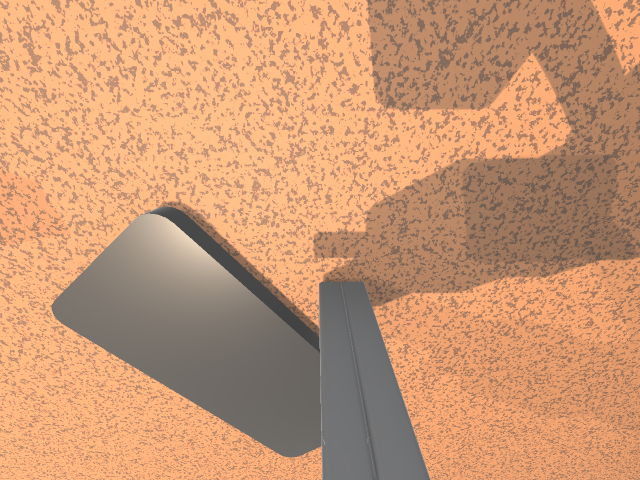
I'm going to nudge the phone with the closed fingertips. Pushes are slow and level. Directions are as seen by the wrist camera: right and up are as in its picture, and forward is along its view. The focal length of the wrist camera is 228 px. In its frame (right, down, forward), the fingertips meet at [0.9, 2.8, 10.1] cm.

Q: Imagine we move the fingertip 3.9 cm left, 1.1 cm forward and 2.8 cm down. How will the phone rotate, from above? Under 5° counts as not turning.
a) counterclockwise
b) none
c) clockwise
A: b
